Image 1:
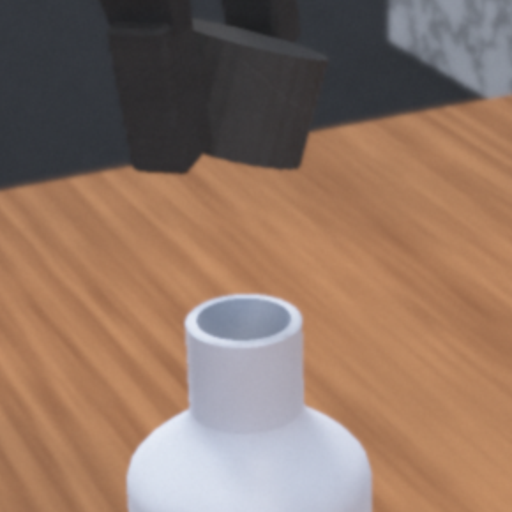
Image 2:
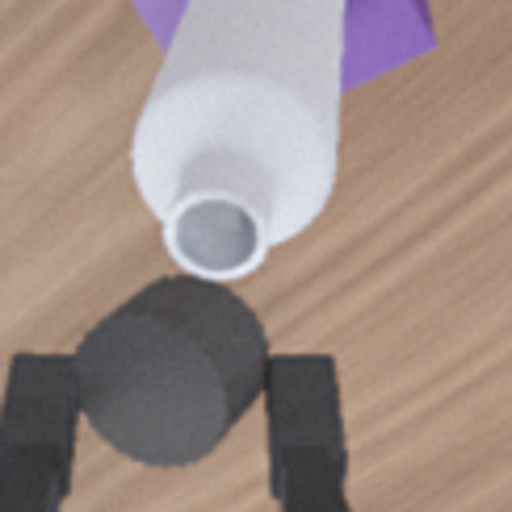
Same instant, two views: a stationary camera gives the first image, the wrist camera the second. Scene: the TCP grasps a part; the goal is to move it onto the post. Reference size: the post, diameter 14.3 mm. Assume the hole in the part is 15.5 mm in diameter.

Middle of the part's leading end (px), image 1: (220, 146)
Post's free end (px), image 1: (243, 318)
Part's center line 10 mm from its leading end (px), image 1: (241, 64)
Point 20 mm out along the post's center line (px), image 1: (238, 167)
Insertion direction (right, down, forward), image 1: [0.02, 0.91, 0.41]
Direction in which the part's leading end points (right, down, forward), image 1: [-0.25, 0.95, 0.20]
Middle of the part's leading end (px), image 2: (196, 347)
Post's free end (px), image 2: (216, 236)
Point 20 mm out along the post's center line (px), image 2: (196, 321)
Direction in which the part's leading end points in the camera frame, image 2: [0.41, -0.20, 0.89]
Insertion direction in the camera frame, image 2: [0.12, -0.40, 0.91]
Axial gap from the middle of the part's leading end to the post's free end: 22.6 mm
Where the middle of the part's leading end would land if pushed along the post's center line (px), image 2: (218, 249)
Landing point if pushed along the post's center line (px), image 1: (227, 317)
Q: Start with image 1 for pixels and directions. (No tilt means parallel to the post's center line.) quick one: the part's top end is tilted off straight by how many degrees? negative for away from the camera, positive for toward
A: -12°
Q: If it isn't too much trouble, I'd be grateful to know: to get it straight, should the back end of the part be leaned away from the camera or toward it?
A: Toward
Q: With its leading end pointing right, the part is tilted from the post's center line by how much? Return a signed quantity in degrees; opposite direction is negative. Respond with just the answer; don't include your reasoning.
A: -16
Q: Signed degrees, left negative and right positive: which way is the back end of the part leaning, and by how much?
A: +16°
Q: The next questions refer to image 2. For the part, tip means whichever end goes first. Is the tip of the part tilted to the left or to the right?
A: The tip is tilted to the right.
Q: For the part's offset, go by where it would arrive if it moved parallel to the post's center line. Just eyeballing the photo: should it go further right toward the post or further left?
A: It should go further left.
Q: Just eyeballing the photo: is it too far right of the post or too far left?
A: It's too far right.
